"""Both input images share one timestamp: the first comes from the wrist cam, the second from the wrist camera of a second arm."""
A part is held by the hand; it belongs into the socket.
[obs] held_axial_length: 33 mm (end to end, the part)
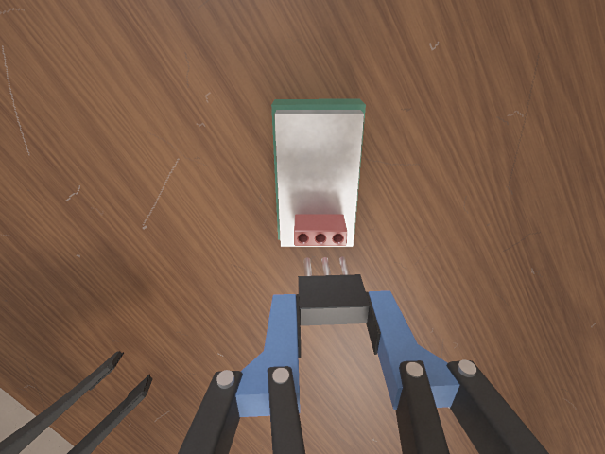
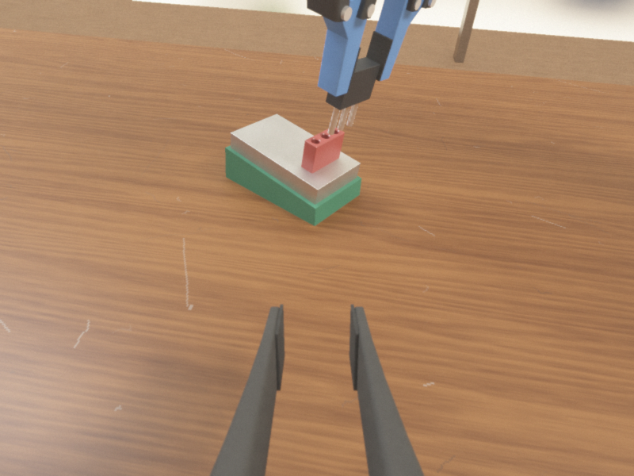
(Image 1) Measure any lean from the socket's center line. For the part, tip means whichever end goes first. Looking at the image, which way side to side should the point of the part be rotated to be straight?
Right
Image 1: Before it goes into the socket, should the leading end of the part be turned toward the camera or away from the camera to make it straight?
away
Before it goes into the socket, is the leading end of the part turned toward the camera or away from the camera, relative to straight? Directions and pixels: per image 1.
toward
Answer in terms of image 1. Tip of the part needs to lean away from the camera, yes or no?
Yes
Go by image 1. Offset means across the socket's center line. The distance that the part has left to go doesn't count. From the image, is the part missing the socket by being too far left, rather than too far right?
No
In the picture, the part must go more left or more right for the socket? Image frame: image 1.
More left
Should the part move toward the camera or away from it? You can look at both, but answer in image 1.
toward
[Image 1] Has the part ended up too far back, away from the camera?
Yes
